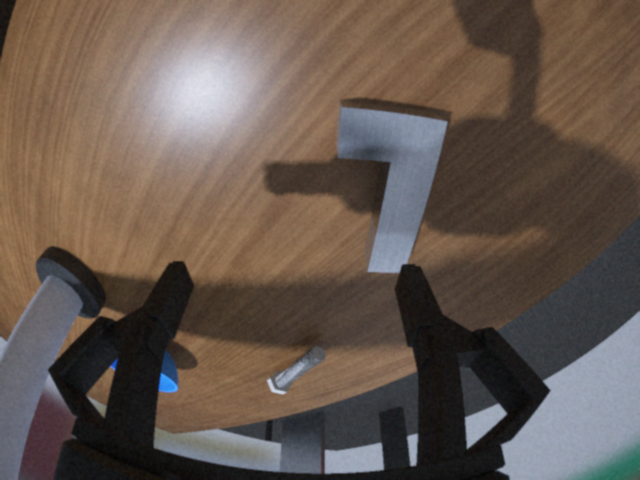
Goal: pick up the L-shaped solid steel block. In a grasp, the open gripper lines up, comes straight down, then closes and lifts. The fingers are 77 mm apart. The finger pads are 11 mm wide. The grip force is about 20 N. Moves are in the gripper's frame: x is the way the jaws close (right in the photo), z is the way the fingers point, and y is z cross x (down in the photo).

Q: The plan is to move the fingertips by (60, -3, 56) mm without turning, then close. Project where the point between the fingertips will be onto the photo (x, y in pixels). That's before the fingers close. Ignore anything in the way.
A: (413, 194)

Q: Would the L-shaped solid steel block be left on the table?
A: No.

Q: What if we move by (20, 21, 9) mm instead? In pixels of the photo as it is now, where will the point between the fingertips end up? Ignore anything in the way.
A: (341, 296)

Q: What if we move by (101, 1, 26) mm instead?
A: (501, 236)
